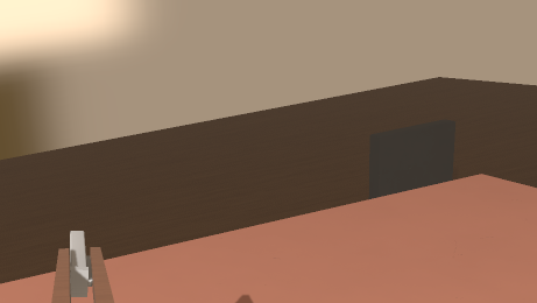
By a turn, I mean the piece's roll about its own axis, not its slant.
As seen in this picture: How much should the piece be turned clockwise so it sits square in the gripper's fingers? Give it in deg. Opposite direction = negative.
-4
